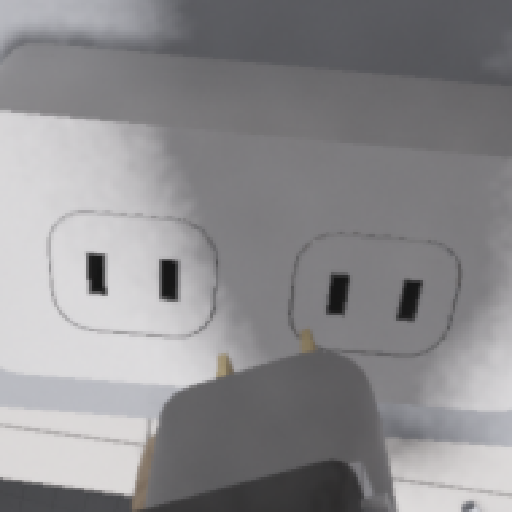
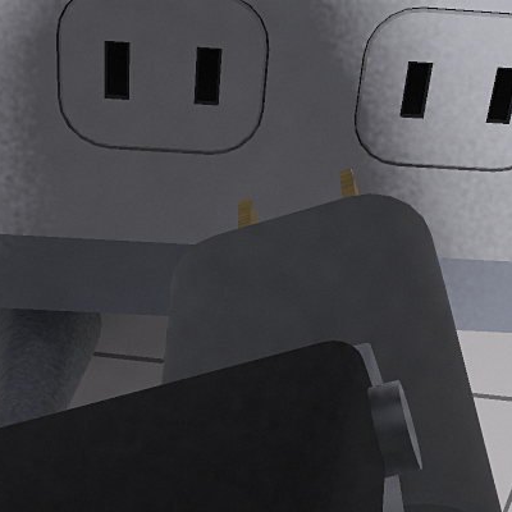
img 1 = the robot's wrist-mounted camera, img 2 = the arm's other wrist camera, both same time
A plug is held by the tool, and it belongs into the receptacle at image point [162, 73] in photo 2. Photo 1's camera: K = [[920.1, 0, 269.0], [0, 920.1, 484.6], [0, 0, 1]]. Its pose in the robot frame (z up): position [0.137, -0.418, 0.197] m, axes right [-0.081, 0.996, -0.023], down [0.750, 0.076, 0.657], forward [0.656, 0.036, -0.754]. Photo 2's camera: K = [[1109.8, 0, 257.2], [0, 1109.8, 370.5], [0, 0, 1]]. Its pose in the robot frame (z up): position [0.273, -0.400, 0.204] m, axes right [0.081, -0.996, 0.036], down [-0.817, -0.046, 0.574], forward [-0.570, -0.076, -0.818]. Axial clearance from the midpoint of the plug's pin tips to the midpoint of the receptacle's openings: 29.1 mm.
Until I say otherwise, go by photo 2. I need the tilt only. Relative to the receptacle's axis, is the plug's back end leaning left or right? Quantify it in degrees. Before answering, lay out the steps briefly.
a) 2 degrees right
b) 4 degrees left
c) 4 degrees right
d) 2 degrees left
Tip at (301, 205)
20 mm back along its center line: (308, 297)
If it were straight, that would be at (314, 289)
The difference has a component of 5.6 px left
At about 9.27 px/mm, that's 5.6 / 9.27 = 0.6 mm
Its back end leans asin(0.6 / 20) = 2° that way, so its tip points right
Final answer: d

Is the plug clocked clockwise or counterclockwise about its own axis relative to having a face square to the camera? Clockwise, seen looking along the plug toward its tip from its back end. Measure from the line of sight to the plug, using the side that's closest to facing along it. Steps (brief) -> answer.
Across its tip, its midline runs from (246, 221) to (357, 188)
Square to the camera, that would run from (243, 210) to (359, 200)
So it's rolled about 13° counterclockwise
Final answer: Counterclockwise

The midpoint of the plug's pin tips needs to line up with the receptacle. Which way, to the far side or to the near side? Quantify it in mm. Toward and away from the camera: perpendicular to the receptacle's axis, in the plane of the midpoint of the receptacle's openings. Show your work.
Photo 2: tip at (301, 205), receptacle at (162, 73)
Photo 1: tip at (269, 358), receptacle at (373, 297)
Let g be the gap along the axis, d the offset away from photo 2's camera, and s the offset to the right in photo 2
s ≈ 17.6 mm
In photo 2 it looks 13.4 mm out along the axis: 0.35 g + 0.93 d - 0.15 s = 13.4
In photo 1 it looks 6.5 mm out along the axis: 0.5 g - 0.85 d - 0.14 s = 6.5
Solving: g = 28.8 mm, d = 6.4 mm
Final answer: Near side, 6.4 mm

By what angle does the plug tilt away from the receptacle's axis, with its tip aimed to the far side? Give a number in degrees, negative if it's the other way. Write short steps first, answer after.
If it were straight, the plug would be seen about 27° from end-on
It's seen about 30° from end-on
Its back end leans 30 - 27 = 3° to the far side, so its tip points to the near side
Final answer: -3

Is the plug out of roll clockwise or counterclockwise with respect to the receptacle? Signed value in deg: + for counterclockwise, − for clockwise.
23

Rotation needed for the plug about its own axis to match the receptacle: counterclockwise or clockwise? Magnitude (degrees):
Clockwise, 23 degrees

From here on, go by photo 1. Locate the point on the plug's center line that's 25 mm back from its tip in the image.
(271, 458)

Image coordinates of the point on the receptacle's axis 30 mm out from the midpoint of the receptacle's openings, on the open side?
(386, 397)

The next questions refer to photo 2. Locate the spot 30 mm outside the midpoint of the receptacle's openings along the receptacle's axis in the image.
(153, 164)

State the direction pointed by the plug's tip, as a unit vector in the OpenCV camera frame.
[-0.01, -0.62, 0.79]

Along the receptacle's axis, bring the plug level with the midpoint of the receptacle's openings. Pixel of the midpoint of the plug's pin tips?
(287, 113)

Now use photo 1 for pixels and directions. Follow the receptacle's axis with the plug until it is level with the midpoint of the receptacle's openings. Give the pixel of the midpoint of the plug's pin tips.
(273, 264)

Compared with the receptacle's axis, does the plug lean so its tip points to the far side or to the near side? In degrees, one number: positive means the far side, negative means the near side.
3
